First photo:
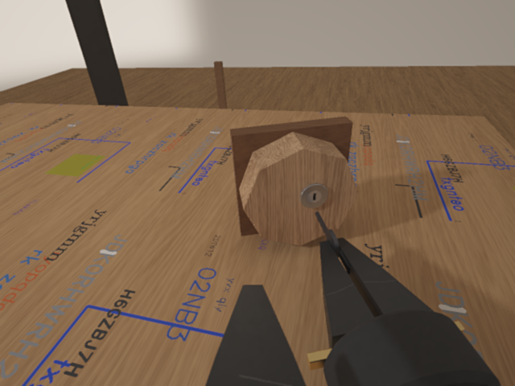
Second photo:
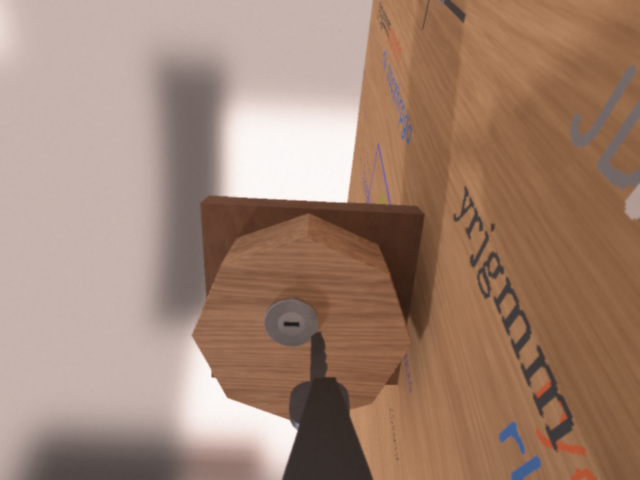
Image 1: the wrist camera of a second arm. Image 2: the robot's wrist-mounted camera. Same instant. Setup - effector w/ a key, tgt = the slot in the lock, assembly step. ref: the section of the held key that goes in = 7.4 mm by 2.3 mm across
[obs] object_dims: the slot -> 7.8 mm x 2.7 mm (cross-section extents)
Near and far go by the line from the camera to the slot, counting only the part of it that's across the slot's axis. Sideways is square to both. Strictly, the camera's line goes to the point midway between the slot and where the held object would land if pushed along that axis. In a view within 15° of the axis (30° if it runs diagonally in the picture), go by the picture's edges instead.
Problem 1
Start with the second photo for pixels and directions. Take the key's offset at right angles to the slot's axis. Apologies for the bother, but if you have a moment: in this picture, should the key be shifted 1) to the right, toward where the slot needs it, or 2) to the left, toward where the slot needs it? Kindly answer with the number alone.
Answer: 2

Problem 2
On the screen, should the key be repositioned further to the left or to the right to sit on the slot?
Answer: It should be repositioned further to the left.

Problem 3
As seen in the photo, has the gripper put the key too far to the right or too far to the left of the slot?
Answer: It has put it too far to the right.
